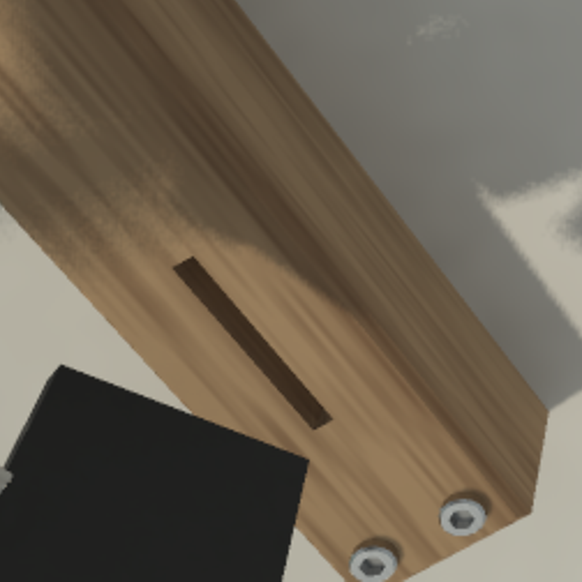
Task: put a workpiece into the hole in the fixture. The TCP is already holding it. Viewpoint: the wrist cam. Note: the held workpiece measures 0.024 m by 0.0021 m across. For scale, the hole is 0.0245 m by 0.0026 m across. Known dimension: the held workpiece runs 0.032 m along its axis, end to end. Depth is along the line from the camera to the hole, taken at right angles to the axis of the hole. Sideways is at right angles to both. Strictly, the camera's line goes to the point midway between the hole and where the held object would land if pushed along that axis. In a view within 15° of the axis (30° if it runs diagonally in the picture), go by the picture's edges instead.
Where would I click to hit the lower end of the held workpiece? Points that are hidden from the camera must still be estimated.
x=185, y=419
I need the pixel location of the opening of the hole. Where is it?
x=255, y=346
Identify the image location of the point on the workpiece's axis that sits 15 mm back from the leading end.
x=140, y=548
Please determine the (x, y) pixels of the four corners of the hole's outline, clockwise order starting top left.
x=171, y=267, x=193, y=256, x=333, y=419, x=313, y=430
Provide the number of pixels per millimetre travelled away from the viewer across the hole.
8.2
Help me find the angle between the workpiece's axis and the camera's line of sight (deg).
44.2°
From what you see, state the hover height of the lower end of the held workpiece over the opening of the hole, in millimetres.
17.3 mm
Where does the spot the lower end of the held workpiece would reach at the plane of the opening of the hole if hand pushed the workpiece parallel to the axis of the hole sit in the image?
x=247, y=320
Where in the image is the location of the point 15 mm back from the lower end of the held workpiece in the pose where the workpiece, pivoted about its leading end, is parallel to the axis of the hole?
x=116, y=531
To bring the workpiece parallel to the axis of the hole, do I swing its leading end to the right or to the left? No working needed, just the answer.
right
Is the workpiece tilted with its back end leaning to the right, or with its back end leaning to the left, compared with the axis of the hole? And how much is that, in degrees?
right, 8.8°
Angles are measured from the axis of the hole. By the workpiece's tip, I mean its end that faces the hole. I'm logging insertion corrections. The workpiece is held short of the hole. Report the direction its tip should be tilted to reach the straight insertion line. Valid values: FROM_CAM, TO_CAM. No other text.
FROM_CAM
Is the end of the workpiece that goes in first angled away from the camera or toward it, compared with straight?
toward
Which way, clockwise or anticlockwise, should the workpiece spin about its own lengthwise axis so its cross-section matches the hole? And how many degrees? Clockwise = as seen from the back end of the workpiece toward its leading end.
clockwise, 21.6°
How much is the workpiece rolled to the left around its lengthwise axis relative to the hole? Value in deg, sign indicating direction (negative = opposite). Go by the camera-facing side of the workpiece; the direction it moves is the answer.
21.6
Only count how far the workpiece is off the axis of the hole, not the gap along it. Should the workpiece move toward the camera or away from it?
away
